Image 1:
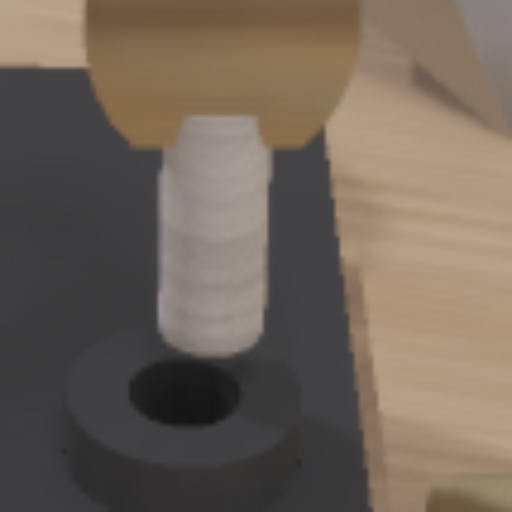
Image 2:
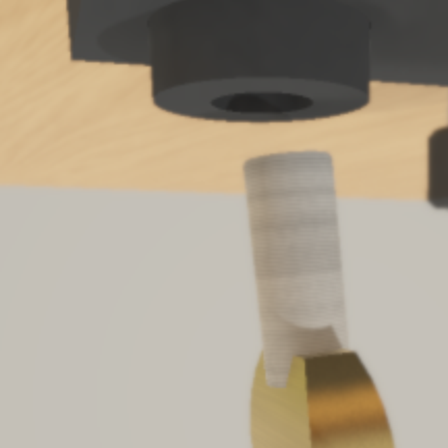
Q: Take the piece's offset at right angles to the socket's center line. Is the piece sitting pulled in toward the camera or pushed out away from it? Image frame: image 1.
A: Pushed out away from the camera, 3 mm.
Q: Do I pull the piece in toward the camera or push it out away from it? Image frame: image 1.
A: Pull it in toward the camera, 3 mm.
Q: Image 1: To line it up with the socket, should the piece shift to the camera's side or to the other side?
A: the camera's side
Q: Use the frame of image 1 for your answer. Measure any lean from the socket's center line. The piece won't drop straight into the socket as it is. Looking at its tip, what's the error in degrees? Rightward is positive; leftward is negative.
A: +2°
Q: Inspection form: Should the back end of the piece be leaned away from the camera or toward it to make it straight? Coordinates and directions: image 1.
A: The back end should be leaned 4° toward the camera.
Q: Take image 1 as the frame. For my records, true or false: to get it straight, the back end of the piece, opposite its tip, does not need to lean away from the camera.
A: True
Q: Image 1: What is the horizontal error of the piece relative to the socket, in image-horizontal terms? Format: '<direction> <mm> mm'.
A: right 2 mm
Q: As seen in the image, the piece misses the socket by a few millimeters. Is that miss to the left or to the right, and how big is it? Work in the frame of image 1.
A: To the right, 2 mm
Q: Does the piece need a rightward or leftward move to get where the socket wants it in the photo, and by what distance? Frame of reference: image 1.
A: Leftward, 2 mm
